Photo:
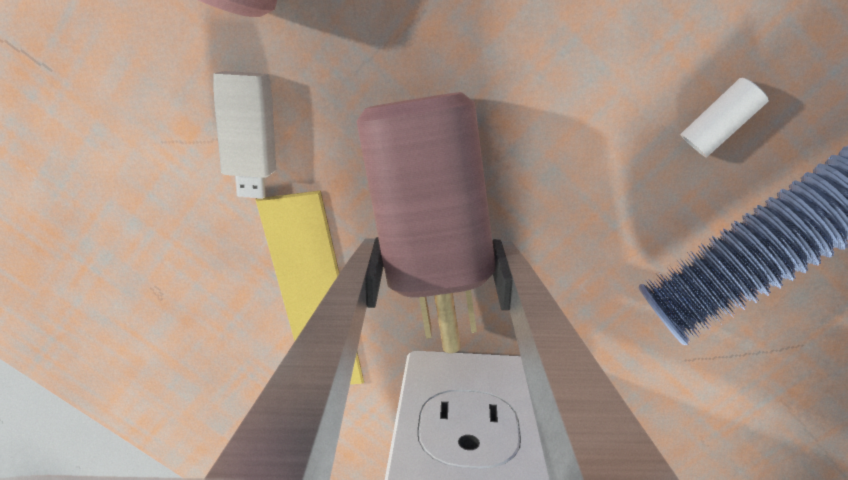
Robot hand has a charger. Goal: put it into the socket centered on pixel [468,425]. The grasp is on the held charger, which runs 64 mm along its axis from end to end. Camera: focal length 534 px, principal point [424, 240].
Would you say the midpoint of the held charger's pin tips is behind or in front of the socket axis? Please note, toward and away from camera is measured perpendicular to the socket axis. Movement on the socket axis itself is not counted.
Behind
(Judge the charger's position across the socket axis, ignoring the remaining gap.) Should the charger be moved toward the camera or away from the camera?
toward the camera
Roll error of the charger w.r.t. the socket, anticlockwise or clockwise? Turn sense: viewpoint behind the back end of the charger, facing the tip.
Anticlockwise
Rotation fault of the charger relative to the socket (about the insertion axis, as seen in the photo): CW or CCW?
CCW
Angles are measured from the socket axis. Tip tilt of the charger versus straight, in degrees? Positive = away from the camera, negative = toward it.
-5°
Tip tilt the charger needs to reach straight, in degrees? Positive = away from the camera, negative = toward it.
+5°
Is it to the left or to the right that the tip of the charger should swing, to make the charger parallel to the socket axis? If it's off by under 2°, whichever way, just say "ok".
Left
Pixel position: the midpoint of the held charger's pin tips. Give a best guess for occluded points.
[451, 339]
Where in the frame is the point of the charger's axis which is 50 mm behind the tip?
[423, 159]
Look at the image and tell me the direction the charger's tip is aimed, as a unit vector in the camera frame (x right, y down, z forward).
[0.16, 0.95, 0.28]
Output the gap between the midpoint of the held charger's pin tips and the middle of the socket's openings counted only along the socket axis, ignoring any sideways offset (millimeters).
12.8 mm
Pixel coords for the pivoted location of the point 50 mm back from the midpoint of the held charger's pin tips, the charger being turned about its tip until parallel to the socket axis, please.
[458, 160]
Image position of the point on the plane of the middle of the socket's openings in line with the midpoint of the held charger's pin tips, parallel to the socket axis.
[450, 378]
